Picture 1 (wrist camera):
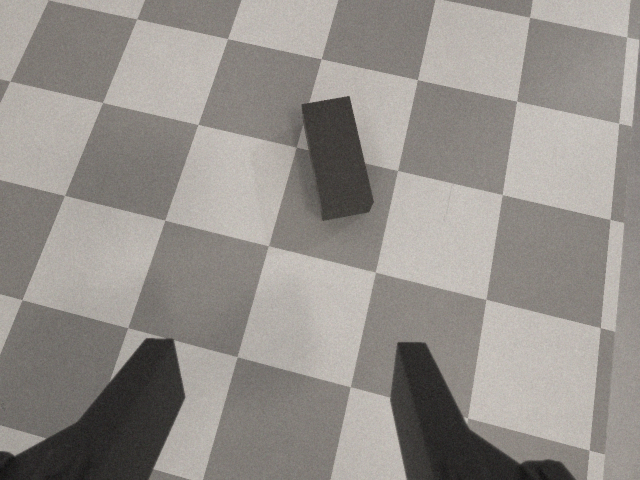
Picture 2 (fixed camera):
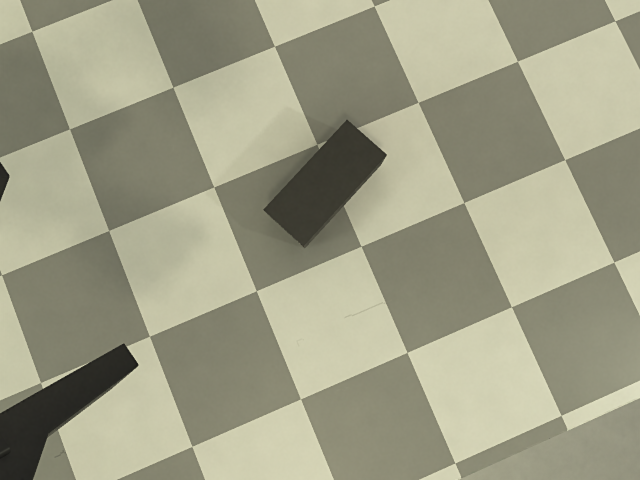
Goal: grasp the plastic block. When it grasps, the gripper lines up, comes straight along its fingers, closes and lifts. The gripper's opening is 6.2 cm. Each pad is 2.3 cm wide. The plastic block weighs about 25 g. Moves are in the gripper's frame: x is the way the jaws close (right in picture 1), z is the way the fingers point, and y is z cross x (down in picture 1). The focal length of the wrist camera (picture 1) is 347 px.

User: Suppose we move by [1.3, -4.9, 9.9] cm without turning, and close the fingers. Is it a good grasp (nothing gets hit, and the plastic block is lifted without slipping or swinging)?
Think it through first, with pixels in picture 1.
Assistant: Open fingertips: [266, 144] and [392, 146]
Their height above the table: 2.1 cm
Way in: clear.
The fingers overlap it by 0.4 cm from their tips.
Width at the pads: 2.6 cm
Once gripped, the pads press on it about 10° from head-on.
Weight: about 25 g
Center of mass: [335, 159]
The pads can hold that.
Answer: Yes.
